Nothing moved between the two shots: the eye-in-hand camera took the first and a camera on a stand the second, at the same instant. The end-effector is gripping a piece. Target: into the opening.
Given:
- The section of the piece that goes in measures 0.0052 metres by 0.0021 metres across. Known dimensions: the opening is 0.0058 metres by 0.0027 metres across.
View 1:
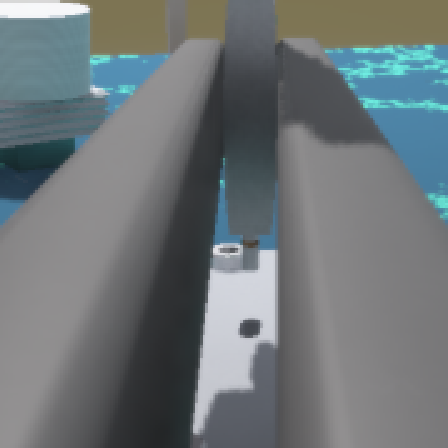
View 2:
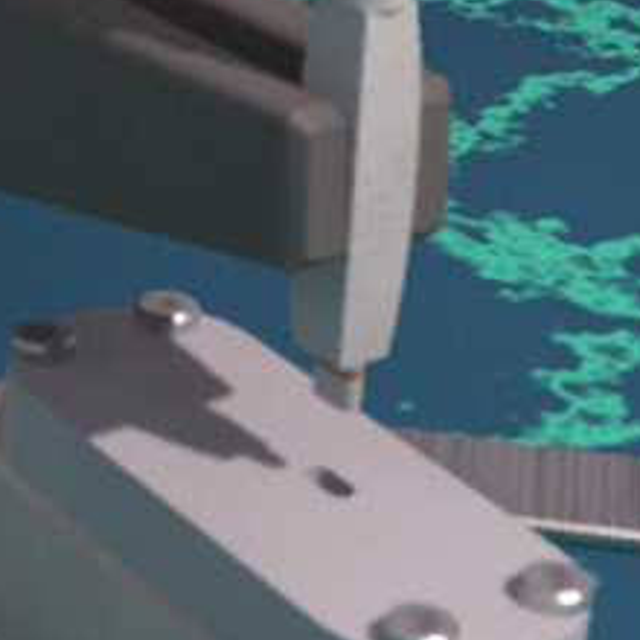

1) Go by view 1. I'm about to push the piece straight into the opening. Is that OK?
Not yet. Roll the piece 2.8° clockwise, as seen from its back end. Then push it straight in.
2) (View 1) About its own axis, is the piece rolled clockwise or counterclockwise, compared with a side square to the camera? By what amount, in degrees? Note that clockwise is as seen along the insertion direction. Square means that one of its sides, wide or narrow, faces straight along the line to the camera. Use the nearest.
Unclear from this view: somewhere between 21.0° clockwise and 8.0° counterclockwise. A closer look or another angle would help.
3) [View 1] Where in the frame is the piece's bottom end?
(250,264)
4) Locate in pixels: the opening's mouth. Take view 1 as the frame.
(250,328)
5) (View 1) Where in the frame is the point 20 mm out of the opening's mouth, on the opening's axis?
(248,171)
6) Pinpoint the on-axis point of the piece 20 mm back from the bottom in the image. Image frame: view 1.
(251,108)
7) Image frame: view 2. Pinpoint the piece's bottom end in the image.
(336,400)
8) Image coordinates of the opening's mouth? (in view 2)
(329,481)
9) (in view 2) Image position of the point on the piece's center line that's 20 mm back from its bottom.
(352,187)
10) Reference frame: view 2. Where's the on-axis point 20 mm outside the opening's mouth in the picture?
(350,275)
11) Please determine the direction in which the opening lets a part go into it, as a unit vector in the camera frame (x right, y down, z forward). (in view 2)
[-0.04, 0.89, 0.45]
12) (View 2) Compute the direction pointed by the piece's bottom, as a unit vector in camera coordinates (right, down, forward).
[-0.02, 0.89, 0.45]
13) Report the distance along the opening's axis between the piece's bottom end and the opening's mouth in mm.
8.2 mm
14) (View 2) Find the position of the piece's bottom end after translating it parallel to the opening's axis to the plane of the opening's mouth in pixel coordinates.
(328,482)
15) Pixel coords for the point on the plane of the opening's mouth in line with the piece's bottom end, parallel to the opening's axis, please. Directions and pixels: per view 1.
(251,328)
